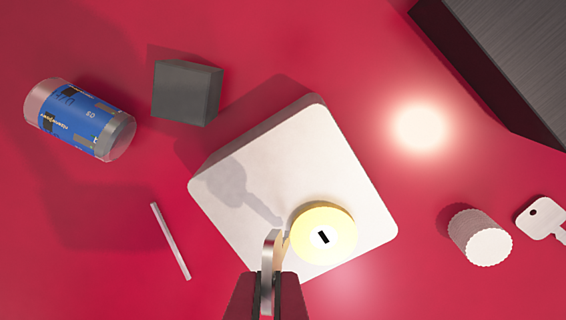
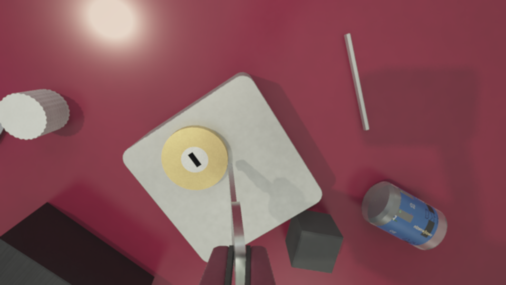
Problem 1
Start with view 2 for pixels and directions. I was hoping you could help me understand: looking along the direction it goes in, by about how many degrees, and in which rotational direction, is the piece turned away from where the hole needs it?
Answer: 32° clockwise

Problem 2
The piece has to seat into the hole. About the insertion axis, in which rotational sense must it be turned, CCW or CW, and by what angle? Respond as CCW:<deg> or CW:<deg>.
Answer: CCW:32

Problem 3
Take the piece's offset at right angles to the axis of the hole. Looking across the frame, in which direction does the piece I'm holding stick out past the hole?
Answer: To the right.

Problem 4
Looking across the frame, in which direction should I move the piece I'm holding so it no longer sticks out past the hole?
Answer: To the left.

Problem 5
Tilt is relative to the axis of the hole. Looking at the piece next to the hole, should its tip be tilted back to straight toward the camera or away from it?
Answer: Its tip should be tilted back away from the camera.

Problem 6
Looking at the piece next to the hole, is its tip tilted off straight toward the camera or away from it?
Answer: Its tip is tilted off toward the camera.

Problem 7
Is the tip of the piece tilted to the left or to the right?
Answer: The tip is tilted to the left.
